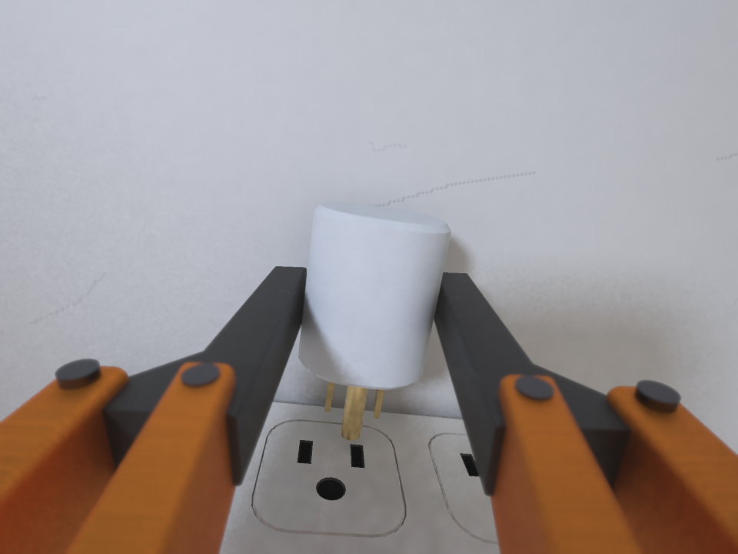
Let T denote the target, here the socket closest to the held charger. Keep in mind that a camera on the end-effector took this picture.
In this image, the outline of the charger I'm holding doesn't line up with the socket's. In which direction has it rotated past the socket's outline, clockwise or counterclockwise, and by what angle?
Clockwise, 5°.

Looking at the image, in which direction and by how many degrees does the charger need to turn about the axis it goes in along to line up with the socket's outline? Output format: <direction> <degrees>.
counterclockwise 5

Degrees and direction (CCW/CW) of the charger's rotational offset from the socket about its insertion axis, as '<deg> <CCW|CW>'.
5 CW

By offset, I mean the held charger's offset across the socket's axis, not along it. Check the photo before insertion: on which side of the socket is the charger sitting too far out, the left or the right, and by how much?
The right, 2.9 mm

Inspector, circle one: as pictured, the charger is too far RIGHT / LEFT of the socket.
Right

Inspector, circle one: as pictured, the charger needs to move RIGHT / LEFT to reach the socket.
Left

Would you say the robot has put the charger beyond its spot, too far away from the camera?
Yes

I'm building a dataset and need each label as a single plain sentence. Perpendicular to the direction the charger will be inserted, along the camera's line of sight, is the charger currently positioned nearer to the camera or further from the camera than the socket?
It is positioned further from the camera.
